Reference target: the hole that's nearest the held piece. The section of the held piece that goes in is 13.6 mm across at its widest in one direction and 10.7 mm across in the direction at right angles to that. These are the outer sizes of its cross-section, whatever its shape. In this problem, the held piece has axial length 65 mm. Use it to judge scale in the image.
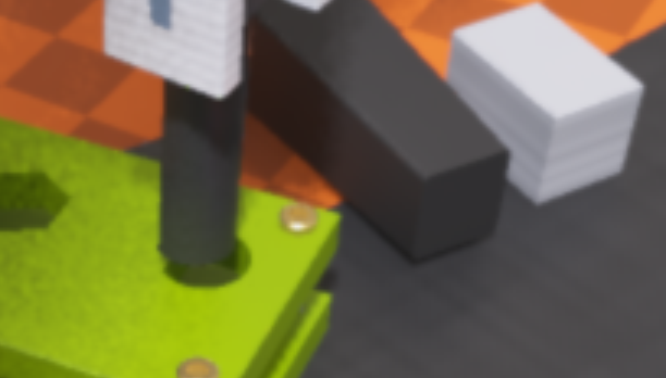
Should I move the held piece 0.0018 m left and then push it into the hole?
No. That move goes the wrong way. Tilt the held piece's back end 2.8 degrees closer to the camera, pivoting on its tip. Move the held piece 0.0018 m right. Then push it straight in.
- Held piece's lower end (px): [193, 241]
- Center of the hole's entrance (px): [204, 257]
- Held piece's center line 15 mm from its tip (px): [197, 162]
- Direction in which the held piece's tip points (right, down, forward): [-0.03, 0.68, 0.73]
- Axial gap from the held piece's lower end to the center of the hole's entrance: 0.0033 m
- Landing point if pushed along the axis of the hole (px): [192, 257]
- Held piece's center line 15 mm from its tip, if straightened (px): [195, 165]
